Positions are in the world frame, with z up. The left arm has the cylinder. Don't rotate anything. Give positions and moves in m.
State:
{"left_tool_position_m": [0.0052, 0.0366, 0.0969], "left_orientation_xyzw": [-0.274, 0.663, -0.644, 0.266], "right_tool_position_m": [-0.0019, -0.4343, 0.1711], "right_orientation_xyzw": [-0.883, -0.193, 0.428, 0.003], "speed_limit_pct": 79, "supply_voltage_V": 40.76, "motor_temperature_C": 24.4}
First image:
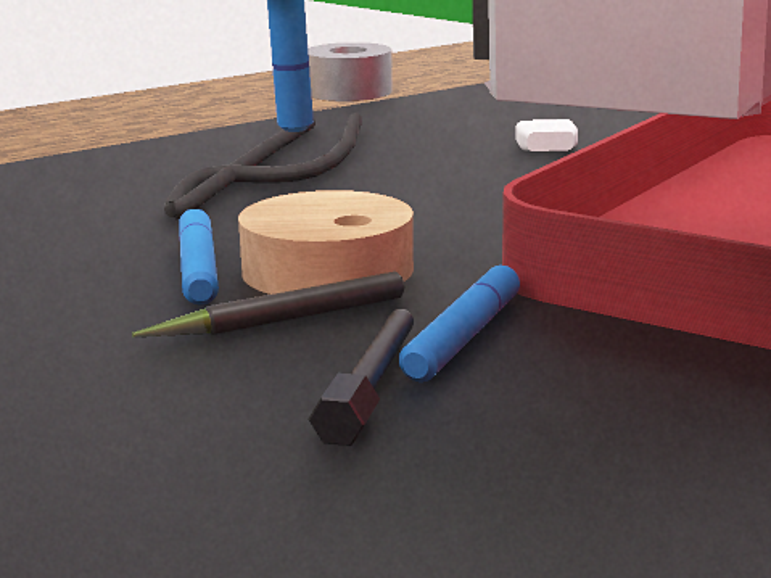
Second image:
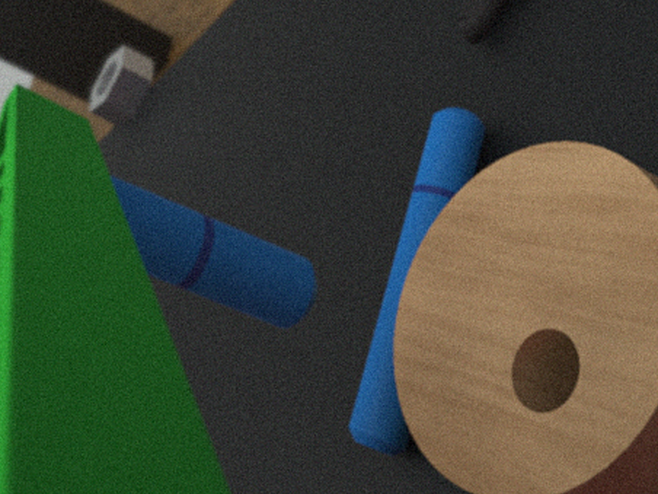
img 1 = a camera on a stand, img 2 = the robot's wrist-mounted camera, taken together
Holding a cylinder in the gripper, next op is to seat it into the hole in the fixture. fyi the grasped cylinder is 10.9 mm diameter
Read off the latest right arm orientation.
[-0.883, -0.193, 0.428, 0.003]

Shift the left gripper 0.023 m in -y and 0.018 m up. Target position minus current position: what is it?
[0.0000, -0.0230, 0.0180]
